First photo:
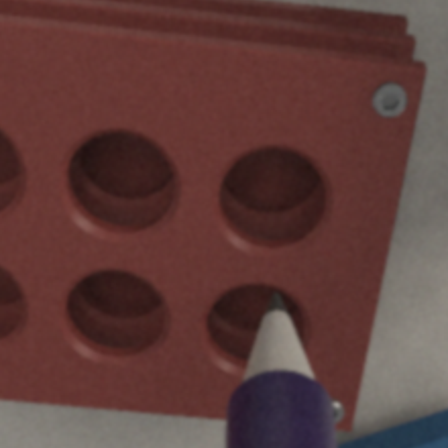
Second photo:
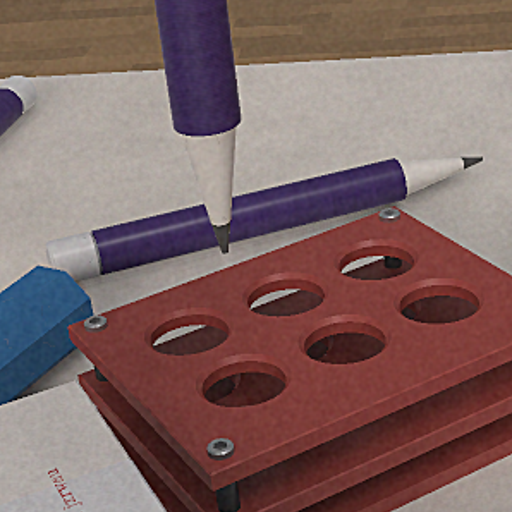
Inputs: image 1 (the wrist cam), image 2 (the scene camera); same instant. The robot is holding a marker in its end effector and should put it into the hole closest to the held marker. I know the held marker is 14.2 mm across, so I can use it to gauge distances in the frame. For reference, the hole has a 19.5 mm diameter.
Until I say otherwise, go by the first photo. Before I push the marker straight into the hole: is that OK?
Yes. It's lined up and straight, so push it straight in.
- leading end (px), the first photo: (275, 297)
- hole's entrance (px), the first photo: (272, 202)
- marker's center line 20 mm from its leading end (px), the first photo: (278, 369)
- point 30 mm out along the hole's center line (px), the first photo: (275, 285)
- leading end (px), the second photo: (225, 252)
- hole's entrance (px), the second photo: (243, 379)
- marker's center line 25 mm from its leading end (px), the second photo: (210, 147)
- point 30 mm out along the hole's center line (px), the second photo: (227, 265)
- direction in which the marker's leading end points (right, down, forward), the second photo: [0.10, 0.87, 0.48]
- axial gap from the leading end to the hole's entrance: 33 mm
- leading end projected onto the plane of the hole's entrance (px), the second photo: (242, 378)
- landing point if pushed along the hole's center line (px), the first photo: (272, 204)
